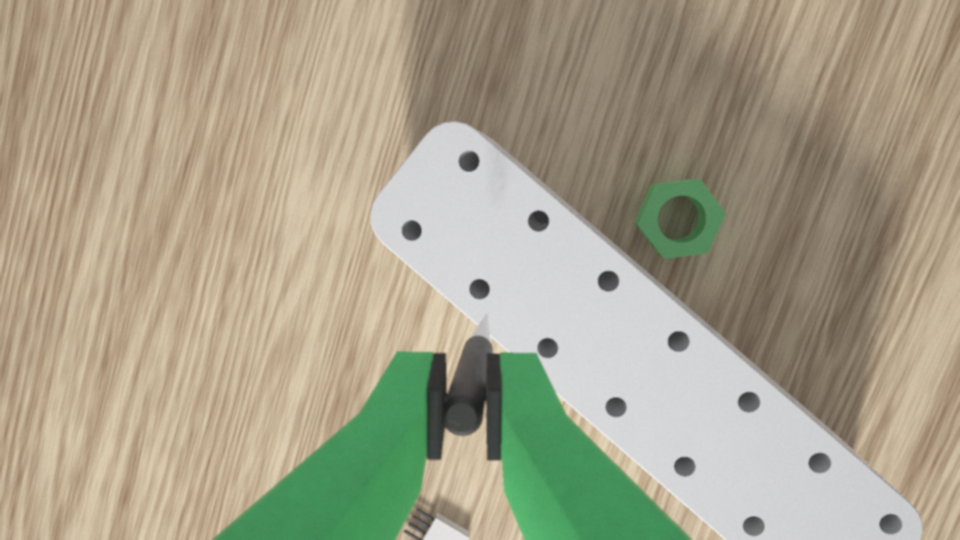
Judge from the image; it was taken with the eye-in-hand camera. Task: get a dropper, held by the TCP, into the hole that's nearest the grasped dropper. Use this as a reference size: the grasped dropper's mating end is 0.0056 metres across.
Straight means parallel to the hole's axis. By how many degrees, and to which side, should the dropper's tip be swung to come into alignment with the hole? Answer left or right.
4 degrees, right
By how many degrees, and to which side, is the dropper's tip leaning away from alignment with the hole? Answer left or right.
4 degrees, left
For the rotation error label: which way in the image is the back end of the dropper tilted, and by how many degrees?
Right, 4°
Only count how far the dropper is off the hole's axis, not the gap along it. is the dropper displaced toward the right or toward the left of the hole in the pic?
toward the right
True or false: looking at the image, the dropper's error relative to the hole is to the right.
True
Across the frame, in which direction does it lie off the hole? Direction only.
right
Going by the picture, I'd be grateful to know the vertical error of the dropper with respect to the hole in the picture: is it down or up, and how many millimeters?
Down, 5.0 mm
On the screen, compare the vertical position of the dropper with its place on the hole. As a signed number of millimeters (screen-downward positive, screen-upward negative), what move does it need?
-5.0 mm
